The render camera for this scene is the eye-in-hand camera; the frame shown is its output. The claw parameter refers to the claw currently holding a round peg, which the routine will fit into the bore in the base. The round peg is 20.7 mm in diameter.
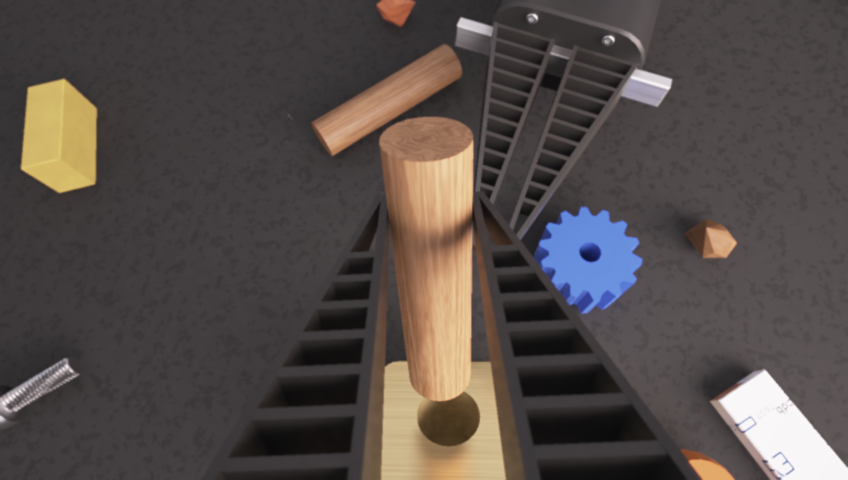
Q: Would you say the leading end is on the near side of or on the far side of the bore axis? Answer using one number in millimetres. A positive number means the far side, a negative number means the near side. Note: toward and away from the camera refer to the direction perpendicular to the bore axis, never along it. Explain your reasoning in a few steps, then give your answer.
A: Leading end at (439, 373), bore at (448, 415)
Gap along the axis ≈ 22.7 mm
Pushed straight in, it lands at (441, 408)
Its miss has a component of 7.1 px to the far side
Scale that way ≈ 2.52 px/mm
Offset = 7.1 / 2.52 = 2.8 mm
So: 2.8

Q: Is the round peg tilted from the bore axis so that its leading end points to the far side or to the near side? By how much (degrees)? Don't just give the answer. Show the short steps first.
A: Leading end at (439, 373)
50 mm back along its center line: (433, 265)
If it were straight, that would be at (435, 267)
The difference has a component of 2.7 px to the far side
At about 2.57 px/mm, that's 2.7 / 2.57 = 1.1 mm
Its back end leans asin(1.1 / 50) = 1° that way, so its leading end points to the near side
So: near side, 1 deg
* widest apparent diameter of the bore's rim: 63 px
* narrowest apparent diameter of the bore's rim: 59 px
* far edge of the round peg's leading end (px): (438, 348)
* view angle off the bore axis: 29 deg
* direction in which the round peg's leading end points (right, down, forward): [0.05, 0.77, 0.64]
